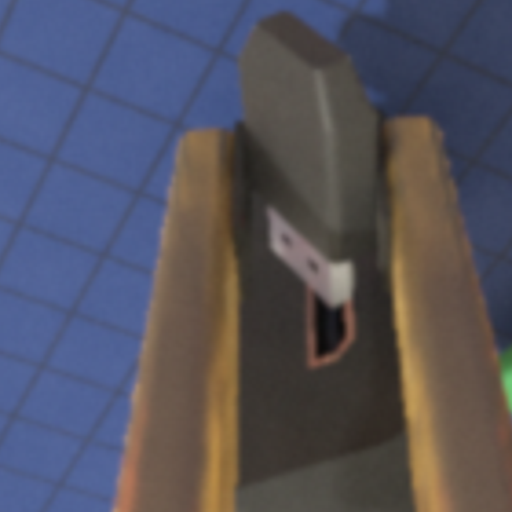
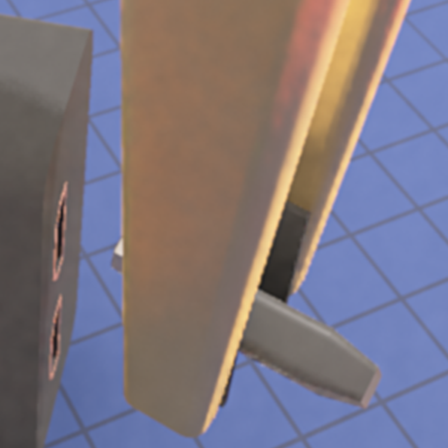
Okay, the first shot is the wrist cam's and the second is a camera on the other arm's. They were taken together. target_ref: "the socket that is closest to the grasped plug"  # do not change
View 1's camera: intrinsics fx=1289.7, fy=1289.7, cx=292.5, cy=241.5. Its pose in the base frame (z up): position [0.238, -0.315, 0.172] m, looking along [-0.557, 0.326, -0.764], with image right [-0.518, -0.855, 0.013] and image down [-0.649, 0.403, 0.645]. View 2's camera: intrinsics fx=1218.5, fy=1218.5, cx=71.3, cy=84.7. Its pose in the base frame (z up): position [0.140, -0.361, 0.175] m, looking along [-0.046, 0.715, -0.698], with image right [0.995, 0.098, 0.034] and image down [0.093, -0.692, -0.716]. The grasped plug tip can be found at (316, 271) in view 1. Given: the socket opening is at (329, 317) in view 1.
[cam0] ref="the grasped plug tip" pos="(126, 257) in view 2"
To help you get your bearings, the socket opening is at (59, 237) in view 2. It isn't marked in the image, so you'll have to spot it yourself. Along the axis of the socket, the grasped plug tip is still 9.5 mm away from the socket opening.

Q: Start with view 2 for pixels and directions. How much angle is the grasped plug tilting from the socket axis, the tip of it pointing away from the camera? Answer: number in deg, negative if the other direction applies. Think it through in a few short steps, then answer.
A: If it were straight, the grasped plug would be seen about 87° from end-on
It's seen about 74° from end-on
Its tail end leans 87 - 74 = 13° toward the camera, so its tip points away from the camera
So: 13
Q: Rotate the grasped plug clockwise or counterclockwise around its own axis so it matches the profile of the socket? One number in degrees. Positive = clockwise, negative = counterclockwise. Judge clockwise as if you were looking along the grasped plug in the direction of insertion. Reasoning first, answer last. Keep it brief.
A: Across its tip, its midline runs from (118, 273) to (135, 242)
Matched to the socket, that would run from (117, 269) to (135, 246)
So it's rolled about 32° counterclockwise
So: 32
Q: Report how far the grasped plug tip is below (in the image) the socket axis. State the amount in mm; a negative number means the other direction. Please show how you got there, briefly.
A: Tip at (126, 257), socket at (59, 237)
Gap along the axis ≈ 9.5 mm
Pushed straight in, it lands at (56, 244)
Its miss has a component of 7.0 px down in the image
Scale that way ≈ 7.62 px/mm
Offset = 7.0 / 7.62 = 0.9 mm
So: 0.9
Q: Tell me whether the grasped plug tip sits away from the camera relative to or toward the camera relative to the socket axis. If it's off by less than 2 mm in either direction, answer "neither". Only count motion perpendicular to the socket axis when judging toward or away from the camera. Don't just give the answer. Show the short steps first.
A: View 2: tip at (126, 257), socket at (59, 237)
View 1: tip at (316, 271), socket at (329, 317)
Let g be the gap along the axis, d the offset away from view 2's camera, and s the offset downward in view 2
s ≈ 0.9 mm
In view 2 it looks 9.1 mm out along the axis: 0.99 g + 0.11 d = 9.1
In view 1 it looks 5.9 mm out along the axis: 0.77 g + 0.61 d + 0.21 s = 5.9
Solving: g = 9.5 mm, d = -2.6 mm
So: Toward
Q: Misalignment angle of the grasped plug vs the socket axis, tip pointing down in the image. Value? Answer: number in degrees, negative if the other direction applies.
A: -16
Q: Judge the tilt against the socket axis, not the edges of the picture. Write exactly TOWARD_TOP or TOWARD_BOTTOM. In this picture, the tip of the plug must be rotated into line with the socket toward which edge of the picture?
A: TOWARD_BOTTOM
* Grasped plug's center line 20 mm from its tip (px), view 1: (308, 144)
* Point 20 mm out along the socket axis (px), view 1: (265, 211)
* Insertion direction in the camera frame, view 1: [0.42, 0.69, 0.59]
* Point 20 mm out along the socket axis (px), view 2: (208, 266)
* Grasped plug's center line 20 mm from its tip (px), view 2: (264, 331)
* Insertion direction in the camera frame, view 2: [-0.98, -0.17, 0.13]
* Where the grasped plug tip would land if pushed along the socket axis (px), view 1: (345, 319)
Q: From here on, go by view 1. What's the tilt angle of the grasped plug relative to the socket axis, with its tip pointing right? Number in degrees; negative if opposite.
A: -20
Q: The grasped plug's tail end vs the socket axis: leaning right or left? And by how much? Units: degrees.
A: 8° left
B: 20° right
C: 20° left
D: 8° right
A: B
